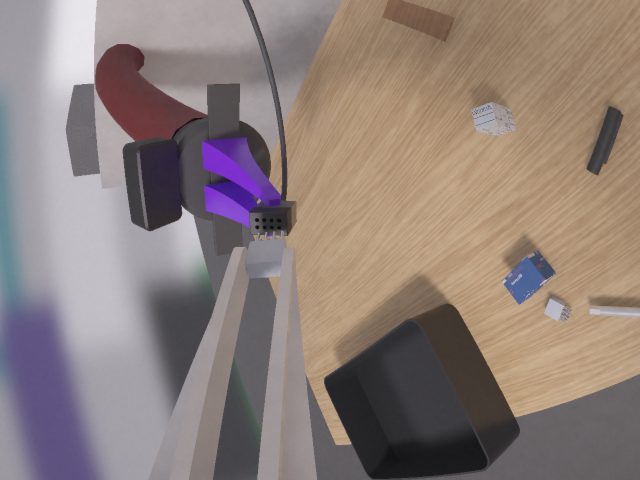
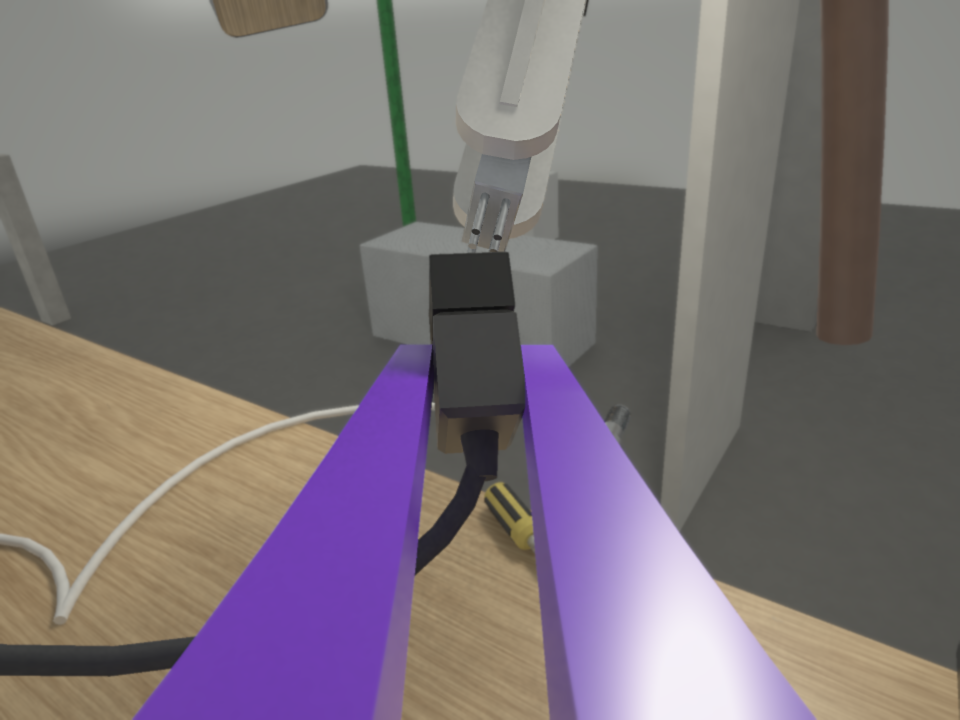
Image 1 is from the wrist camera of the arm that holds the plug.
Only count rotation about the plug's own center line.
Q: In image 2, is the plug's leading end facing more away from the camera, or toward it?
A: Toward

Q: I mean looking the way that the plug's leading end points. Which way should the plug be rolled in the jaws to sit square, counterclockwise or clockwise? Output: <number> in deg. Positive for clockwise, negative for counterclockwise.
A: 6

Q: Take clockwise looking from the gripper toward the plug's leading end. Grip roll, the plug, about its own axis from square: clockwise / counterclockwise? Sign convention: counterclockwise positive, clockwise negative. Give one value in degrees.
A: 6

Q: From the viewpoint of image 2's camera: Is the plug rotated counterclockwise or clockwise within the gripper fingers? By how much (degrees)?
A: Clockwise, 6°
